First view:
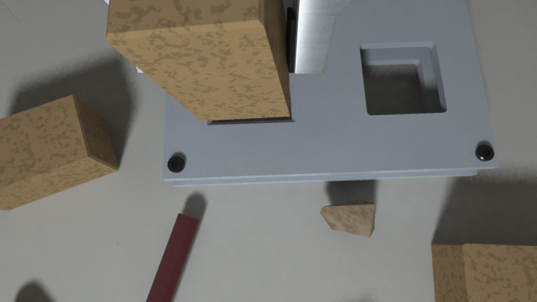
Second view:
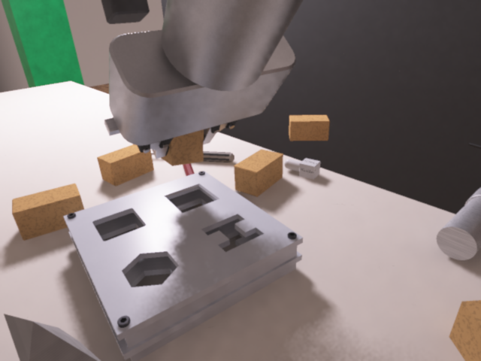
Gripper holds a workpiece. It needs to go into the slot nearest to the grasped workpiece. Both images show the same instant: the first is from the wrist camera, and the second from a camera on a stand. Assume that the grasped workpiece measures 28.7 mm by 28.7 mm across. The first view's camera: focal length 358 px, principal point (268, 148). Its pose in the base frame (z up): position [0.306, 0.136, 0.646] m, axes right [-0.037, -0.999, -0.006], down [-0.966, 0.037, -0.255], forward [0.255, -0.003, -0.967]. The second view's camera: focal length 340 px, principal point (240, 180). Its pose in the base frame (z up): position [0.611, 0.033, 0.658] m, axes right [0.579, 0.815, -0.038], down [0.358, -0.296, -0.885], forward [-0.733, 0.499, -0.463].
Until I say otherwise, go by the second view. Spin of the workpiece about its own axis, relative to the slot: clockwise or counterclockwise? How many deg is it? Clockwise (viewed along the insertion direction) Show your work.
Across its tip, its midline runs from (165, 161) to (194, 157)
Matched to the slot, that would run from (166, 161) to (194, 157)
So it's rolled about 2° clockwise
Answer: 2 deg clockwise
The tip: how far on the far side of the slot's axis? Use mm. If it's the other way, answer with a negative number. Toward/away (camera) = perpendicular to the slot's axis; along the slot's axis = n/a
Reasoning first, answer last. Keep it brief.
The second view: tip at (180, 159), slot at (191, 197)
The first view: tip at (245, 77), slot at (250, 82)
Let g be the gap along the axis, d the offset away from the second view's camera, and s the offset to the right in the second view
s ≈ -5.0 mm
In the second view it looks 33.5 mm out along the axis: 0.87 g + 0.5 d = 33.5
In the first view it looks 2.0 mm out along the axis: 0.43 g - 0.79 d + 0.44 s = 2.0
Solving: g = 31.7 mm, d = 11.9 mm
Answer: +11.9
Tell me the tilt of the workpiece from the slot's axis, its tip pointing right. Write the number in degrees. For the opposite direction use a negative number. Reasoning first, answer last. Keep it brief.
Tip at (180, 159)
20 mm back along its center line: (180, 136)
If it were straight, that would be at (177, 137)
The difference has a component of 2.5 px right
At about 1.21 px/mm, that's 2.5 / 1.21 = 2.1 mm
Its top leans asin(2.1 / 20) = 6° that way, so its tip points left
Answer: -6
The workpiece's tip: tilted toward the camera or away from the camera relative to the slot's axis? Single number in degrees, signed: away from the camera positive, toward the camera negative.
-6
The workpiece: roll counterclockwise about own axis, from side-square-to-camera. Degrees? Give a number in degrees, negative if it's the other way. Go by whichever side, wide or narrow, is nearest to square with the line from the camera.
+24
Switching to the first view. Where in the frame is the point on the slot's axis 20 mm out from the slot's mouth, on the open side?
(247, 59)
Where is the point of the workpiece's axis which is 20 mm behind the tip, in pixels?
(230, 48)
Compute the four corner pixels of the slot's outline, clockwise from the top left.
(211, 48), (288, 46), (292, 118), (211, 121)
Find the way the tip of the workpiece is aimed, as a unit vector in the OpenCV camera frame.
[0.14, 0.20, 0.97]
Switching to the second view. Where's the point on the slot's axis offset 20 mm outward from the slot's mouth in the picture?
(188, 177)
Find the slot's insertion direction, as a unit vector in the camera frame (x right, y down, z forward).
[0.04, 0.89, 0.46]
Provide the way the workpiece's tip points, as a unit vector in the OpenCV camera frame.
[-0.05, 0.93, 0.35]
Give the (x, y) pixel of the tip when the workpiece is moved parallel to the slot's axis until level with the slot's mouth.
(184, 191)
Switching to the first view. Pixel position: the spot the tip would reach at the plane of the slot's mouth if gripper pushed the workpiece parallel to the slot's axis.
(250, 111)
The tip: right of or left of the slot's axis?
left
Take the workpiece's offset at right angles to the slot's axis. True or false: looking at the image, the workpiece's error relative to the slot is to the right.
False
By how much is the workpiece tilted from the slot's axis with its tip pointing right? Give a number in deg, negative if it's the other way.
+8
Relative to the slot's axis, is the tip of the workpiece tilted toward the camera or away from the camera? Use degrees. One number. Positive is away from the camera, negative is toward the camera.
+2
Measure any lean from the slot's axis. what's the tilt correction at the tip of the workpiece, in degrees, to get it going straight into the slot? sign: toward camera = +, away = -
+2°
